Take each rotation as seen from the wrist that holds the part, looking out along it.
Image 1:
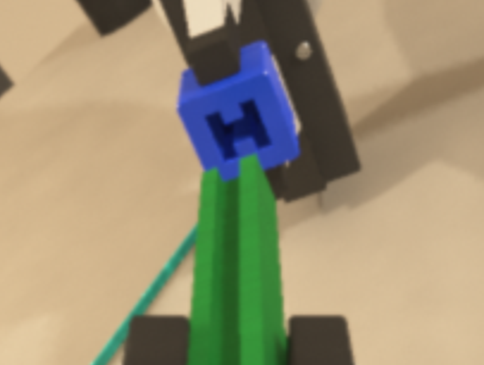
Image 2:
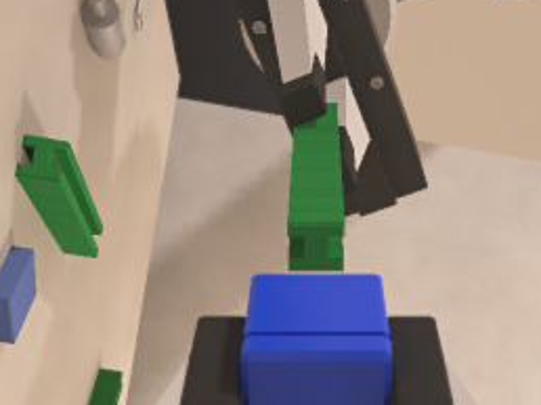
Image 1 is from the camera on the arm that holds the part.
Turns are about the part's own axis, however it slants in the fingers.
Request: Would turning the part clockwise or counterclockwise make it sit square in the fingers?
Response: Clockwise
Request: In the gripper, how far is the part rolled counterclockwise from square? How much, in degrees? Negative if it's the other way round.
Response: 22
